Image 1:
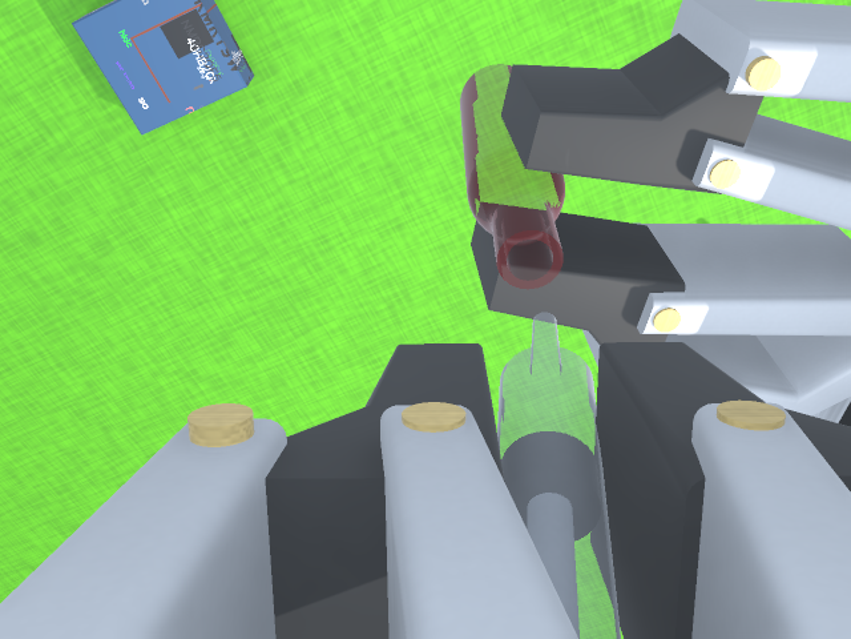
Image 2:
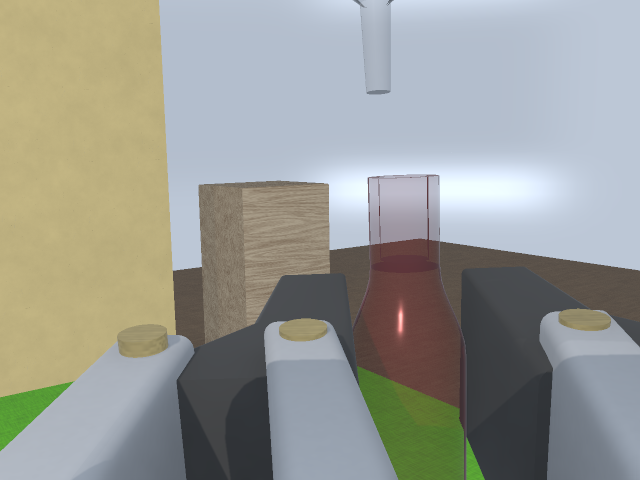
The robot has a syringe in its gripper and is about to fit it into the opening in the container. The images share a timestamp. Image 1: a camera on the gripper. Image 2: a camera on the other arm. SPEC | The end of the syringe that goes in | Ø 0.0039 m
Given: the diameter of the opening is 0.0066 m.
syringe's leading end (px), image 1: [544, 322]
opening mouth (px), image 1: [529, 260]
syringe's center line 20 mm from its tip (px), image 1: [547, 414]
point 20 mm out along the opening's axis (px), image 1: [545, 338]
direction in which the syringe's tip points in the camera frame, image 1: [0.11, -0.53, 0.84]
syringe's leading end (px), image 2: [378, 92]
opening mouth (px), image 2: [403, 176]
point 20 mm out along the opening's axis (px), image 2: [400, 19]
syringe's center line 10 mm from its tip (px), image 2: [375, 12]
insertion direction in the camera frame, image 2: [0.04, 0.99, 0.15]
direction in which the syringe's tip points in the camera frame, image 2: [0.04, 1.00, 0.05]
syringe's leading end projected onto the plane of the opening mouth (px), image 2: [380, 177]
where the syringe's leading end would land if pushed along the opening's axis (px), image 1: [536, 281]
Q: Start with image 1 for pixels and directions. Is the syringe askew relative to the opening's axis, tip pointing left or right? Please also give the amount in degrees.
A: right, 5°
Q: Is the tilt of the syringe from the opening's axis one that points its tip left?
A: no
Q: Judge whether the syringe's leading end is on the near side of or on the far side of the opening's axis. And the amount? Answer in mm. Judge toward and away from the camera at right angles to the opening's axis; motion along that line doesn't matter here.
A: far side, 3.6 mm
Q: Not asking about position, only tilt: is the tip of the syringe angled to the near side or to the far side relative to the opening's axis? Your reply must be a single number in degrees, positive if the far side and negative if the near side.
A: +2
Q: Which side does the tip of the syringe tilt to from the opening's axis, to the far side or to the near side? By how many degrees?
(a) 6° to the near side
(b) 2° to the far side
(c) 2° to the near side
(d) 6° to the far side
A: b
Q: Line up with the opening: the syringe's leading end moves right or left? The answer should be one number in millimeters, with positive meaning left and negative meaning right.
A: +0.3
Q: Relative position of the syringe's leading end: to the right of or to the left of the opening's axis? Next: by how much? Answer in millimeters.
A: right, 0.3 mm
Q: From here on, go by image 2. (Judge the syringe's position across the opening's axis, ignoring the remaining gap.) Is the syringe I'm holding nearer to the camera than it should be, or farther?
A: It's nearer than it should be.
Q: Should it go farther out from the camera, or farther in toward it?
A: Farther out from the camera, 2.1 mm.
